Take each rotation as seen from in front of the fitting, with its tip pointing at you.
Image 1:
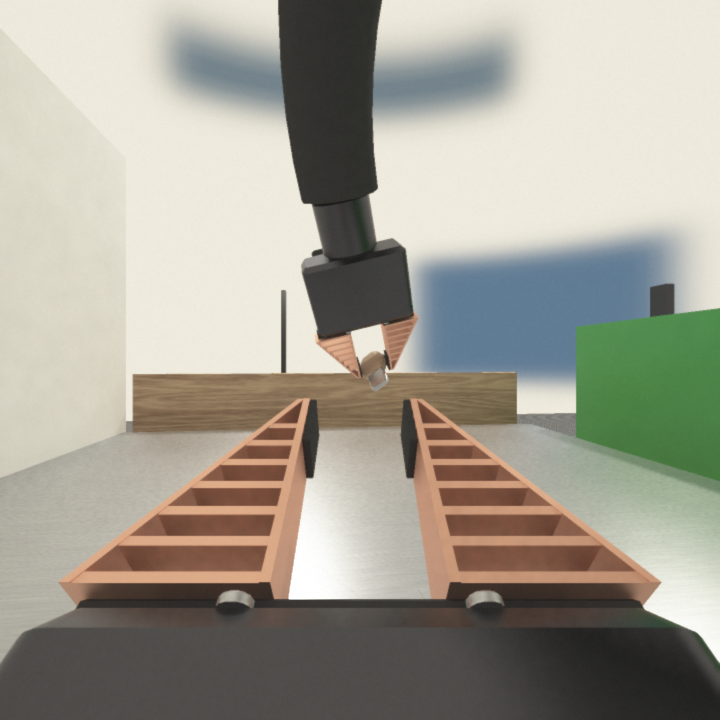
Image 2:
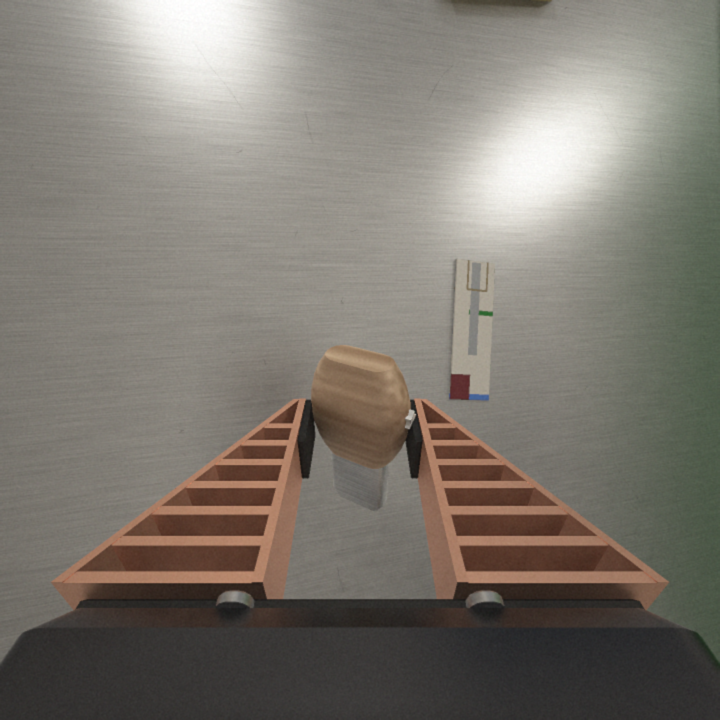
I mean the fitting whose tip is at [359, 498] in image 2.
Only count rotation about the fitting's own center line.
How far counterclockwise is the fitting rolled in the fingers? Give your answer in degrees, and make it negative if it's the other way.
27.1
